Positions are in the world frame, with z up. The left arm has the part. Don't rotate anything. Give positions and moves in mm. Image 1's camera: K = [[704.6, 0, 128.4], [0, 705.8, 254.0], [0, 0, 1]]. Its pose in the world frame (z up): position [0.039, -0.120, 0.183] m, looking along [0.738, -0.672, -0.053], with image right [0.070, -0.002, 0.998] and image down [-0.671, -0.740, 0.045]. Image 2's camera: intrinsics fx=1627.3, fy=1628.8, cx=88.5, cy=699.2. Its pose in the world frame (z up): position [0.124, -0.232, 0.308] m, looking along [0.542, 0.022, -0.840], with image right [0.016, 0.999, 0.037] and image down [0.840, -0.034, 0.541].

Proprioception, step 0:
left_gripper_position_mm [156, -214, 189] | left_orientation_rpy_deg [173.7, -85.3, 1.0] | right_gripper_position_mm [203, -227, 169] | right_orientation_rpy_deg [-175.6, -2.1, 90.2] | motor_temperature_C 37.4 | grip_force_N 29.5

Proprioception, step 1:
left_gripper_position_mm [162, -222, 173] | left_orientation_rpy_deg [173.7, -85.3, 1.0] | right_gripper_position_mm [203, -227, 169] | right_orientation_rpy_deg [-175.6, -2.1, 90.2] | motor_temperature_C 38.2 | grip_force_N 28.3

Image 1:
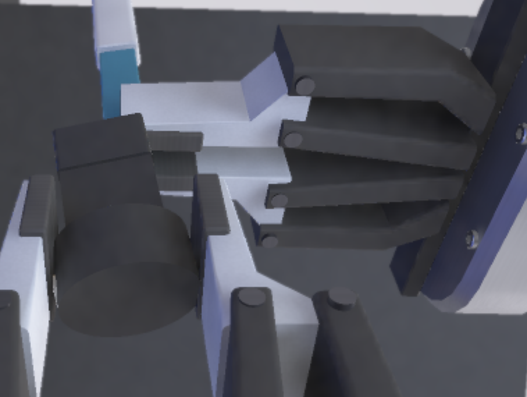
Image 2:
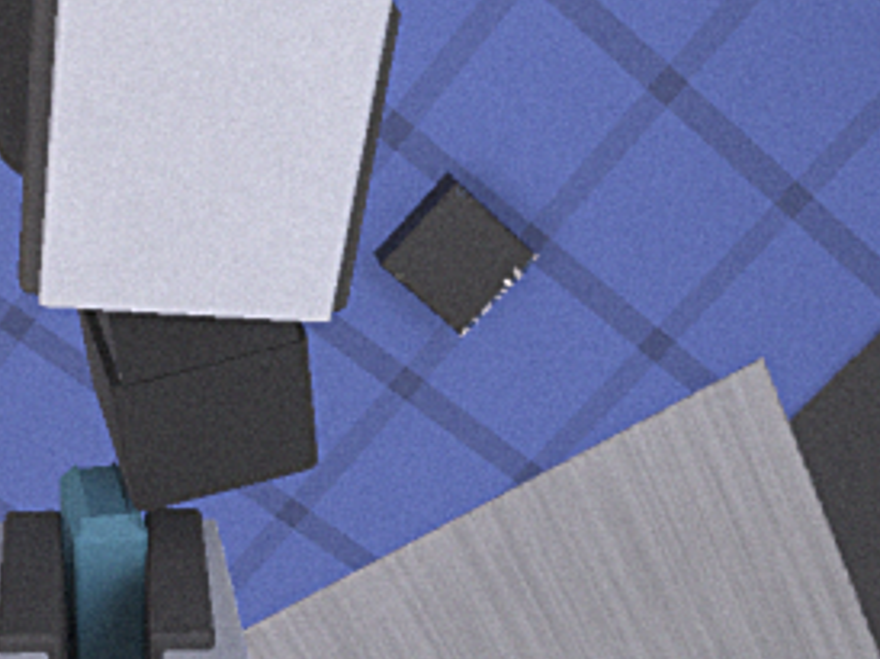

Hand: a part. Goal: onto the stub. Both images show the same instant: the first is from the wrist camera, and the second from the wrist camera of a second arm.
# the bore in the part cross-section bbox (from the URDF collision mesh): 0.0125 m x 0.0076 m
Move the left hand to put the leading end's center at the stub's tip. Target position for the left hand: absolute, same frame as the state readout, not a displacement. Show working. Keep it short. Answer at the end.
Now at [162, -222, 173]
Move by [3, -10, 7]
x: 162 + 3 = 165
y: -222 - 10 = -232
z: 173 + 7 = 180
So: [165, -232, 180]

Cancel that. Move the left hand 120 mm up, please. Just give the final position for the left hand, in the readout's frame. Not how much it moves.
[162, -222, 293]
